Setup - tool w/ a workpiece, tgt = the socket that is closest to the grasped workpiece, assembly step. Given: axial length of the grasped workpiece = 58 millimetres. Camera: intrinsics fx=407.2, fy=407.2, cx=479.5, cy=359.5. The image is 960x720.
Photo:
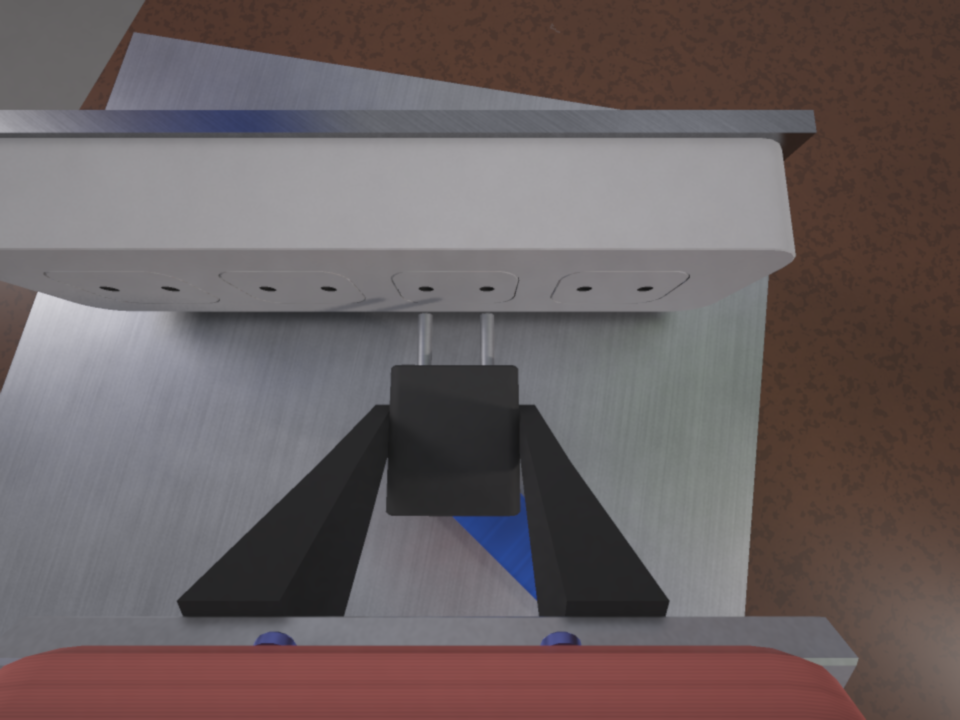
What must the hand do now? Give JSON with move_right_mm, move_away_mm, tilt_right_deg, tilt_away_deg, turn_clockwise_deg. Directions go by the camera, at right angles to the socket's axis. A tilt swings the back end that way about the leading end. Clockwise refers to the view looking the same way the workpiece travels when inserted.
{"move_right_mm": 0.0, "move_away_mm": 0.1, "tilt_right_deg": 0, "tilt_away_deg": 0, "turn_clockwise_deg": 0}
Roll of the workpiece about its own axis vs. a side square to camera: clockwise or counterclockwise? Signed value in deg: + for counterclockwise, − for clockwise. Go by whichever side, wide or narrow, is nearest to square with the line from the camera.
3
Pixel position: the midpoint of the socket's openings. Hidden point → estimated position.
[456, 289]
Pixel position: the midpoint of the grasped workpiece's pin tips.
[456, 314]
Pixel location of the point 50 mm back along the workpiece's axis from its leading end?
[454, 481]
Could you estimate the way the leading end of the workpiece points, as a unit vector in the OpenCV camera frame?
[0.00, -0.99, 0.16]
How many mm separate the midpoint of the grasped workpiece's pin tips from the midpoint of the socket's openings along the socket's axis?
8.1 mm
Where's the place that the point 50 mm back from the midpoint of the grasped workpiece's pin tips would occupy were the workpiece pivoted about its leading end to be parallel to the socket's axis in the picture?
[454, 481]
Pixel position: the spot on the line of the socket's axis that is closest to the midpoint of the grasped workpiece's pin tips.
[456, 314]
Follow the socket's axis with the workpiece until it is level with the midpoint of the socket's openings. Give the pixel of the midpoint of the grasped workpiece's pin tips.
[456, 289]
